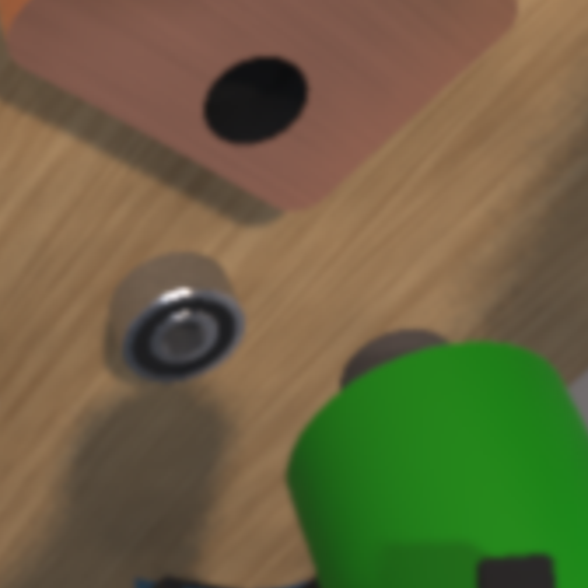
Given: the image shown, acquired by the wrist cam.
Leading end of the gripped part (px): (396, 369)
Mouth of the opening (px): (256, 101)
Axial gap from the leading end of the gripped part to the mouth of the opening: 63 mm
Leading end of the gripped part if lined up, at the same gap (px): (397, 367)
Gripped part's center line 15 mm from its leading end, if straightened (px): (440, 456)
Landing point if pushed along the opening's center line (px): (254, 103)
